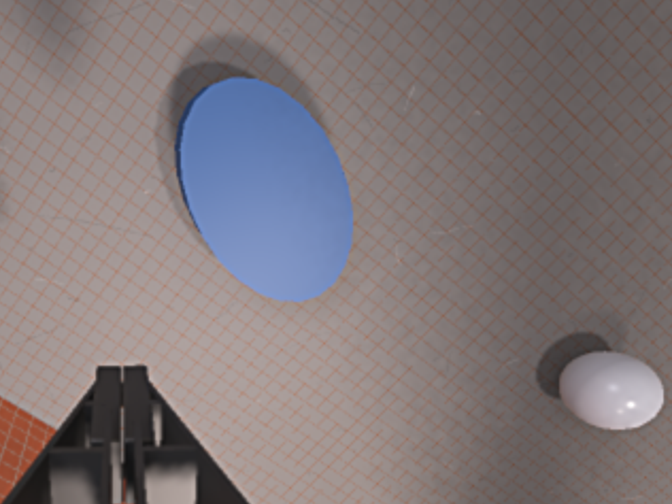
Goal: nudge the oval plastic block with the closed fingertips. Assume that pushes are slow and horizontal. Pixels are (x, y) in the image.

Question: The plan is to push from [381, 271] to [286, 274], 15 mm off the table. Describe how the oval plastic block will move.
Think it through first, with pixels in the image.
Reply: In the image, it goes mostly left.
The center of mass is at [262, 193].
The push's line passes below the center of mass.
Pushing left, below the center of mass, turns it clockwise.
Answer: It slides, and turns clockwise by about 20° (seen from above).
